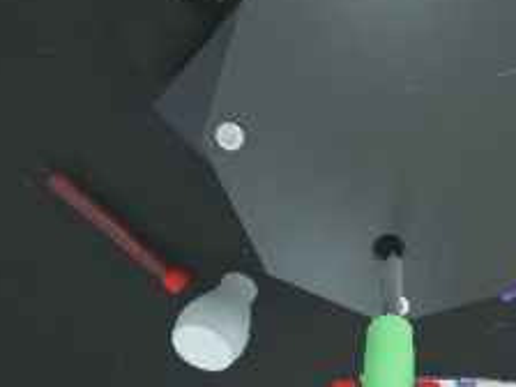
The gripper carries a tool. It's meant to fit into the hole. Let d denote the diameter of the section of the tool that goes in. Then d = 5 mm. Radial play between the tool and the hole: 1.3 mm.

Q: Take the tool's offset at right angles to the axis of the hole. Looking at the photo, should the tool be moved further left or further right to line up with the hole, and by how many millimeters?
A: Further left, 1.2 mm

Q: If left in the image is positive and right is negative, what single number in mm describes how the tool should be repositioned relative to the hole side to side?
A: +1.2 mm

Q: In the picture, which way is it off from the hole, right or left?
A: right
